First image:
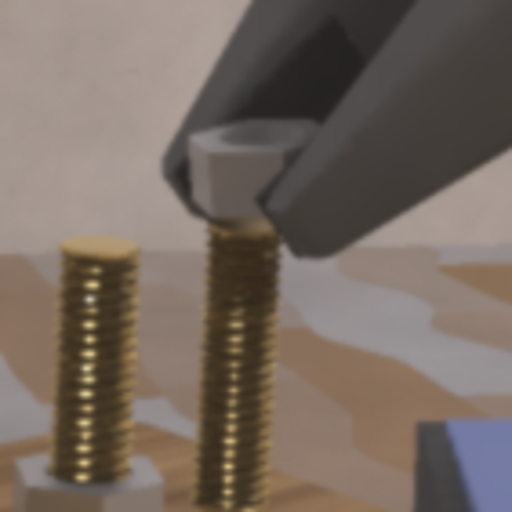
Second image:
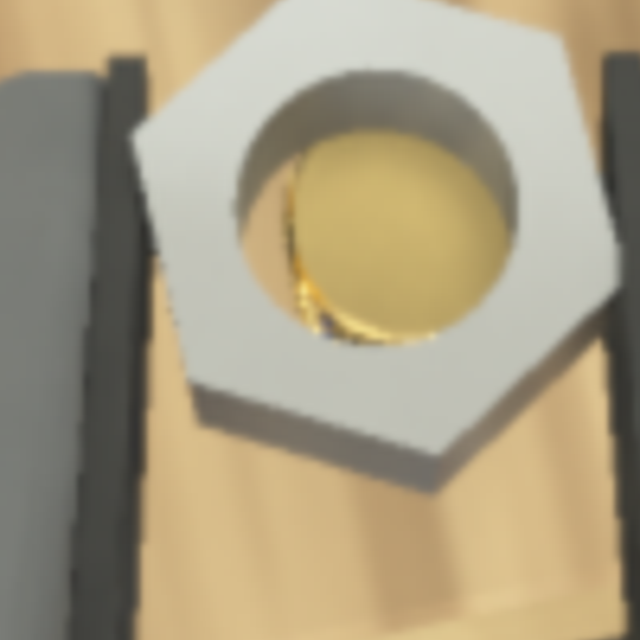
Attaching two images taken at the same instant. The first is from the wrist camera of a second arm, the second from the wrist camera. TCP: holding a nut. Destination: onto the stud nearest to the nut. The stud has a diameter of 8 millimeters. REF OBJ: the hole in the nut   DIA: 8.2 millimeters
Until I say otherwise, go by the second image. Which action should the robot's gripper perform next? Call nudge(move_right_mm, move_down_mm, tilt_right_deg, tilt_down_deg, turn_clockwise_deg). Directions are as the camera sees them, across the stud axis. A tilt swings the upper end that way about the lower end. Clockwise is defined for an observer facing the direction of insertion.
nudge(1.1, -1.5, 0, 9, 0)

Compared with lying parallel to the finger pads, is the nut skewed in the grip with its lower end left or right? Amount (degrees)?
0°
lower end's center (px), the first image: (265, 202)
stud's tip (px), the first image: (245, 224)
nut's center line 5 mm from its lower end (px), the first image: (262, 153)
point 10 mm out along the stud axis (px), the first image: (251, 124)
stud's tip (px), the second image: (409, 218)
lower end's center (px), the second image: (375, 261)
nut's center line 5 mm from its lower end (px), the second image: (376, 221)
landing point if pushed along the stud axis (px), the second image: (375, 267)
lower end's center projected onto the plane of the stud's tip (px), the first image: (264, 225)

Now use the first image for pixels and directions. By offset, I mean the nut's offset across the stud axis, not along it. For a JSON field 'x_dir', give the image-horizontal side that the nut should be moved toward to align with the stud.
left
